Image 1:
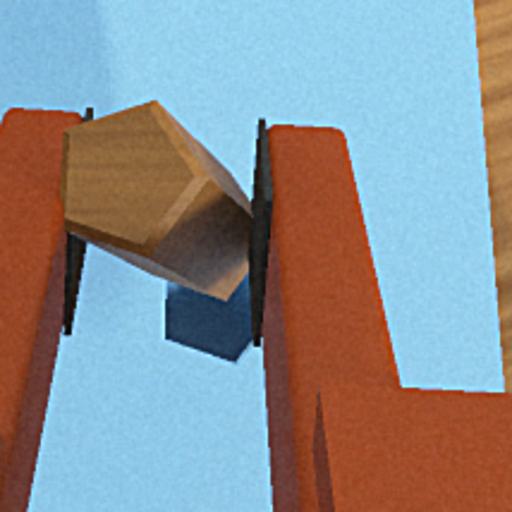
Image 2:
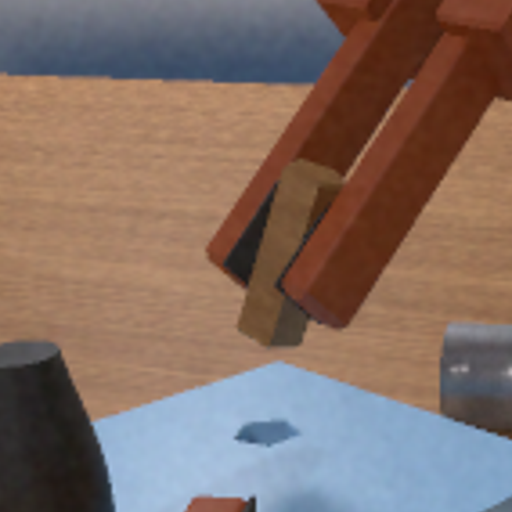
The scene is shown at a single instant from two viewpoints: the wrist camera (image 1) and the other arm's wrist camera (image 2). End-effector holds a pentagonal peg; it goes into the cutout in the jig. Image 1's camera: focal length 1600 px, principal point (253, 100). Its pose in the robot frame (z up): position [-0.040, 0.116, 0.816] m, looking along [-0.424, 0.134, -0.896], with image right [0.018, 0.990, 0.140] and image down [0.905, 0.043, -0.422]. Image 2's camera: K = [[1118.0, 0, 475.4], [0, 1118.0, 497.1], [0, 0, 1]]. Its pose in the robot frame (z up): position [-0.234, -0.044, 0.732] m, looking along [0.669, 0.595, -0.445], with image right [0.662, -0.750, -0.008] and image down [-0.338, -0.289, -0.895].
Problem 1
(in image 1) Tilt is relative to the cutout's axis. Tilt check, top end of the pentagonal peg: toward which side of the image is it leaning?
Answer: Left

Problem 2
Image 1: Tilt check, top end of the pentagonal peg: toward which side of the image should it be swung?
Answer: Right

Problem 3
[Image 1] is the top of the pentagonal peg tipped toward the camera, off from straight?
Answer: yes

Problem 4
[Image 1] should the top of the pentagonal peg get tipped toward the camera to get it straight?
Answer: no

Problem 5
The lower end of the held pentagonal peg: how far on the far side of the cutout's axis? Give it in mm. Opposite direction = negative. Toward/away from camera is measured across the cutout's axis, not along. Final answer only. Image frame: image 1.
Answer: -1

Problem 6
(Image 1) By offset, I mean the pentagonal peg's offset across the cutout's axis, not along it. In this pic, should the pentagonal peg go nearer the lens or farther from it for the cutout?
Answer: Farther
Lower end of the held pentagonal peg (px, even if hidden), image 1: (209, 237)
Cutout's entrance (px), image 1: (216, 304)
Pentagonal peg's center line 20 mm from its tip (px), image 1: (166, 206)
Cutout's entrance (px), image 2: (267, 432)
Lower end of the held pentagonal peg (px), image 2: (267, 336)
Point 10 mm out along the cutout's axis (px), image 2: (263, 388)
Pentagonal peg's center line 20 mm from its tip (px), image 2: (295, 247)
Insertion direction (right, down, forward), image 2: [0.01, 0.90, 0.45]
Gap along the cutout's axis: 22 mm
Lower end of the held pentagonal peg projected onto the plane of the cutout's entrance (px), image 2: (277, 436)
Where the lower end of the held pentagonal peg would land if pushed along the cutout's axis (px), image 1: (187, 303)

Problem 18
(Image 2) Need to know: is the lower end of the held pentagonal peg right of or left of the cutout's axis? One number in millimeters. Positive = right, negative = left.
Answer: +2

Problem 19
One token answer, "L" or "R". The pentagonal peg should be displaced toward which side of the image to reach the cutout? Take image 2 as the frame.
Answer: L
